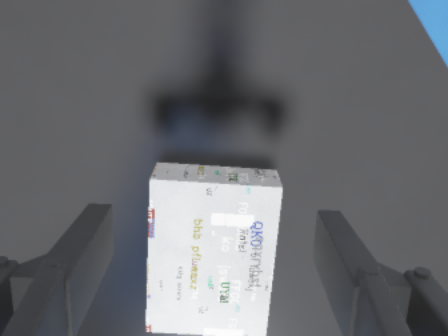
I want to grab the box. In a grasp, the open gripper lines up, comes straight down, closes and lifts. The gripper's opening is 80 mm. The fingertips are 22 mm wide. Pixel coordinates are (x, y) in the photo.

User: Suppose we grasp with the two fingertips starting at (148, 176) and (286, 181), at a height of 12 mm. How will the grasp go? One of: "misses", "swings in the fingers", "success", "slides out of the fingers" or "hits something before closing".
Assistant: success
